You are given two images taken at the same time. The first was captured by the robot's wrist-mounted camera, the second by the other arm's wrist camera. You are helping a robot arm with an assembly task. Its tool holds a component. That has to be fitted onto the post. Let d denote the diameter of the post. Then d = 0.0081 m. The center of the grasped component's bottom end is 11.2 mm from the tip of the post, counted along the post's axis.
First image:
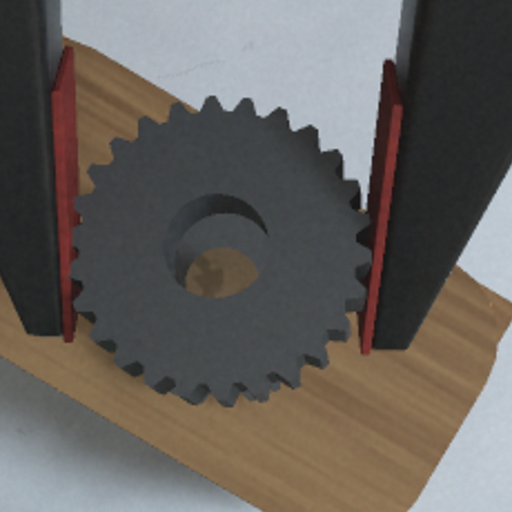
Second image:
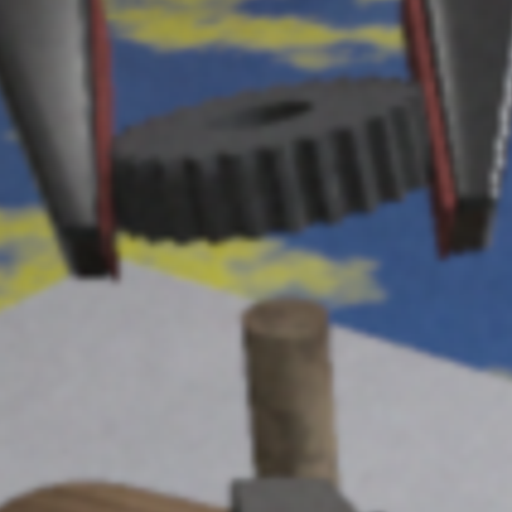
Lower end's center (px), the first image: [224, 262]
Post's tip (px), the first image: [222, 284]
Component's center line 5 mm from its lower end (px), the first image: [218, 251]
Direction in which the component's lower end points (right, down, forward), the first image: [0.11, 0.14, 0.98]
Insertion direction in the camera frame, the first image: [0.00, -0.01, 1.00]
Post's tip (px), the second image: [284, 316]
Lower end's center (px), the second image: [275, 196]
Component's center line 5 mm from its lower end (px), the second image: [264, 143]
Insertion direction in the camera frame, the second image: [0.12, 0.95, 0.29]
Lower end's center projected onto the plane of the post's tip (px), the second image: [283, 307]
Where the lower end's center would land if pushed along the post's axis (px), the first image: [223, 267]
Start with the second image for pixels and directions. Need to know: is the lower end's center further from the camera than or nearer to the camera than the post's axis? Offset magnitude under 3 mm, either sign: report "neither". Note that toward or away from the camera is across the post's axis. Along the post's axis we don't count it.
neither
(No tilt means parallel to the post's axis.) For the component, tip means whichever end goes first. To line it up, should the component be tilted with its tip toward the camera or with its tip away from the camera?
Tilt it 8.1° with its tip away from the camera.
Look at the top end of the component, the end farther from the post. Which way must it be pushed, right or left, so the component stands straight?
Right
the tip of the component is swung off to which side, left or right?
right
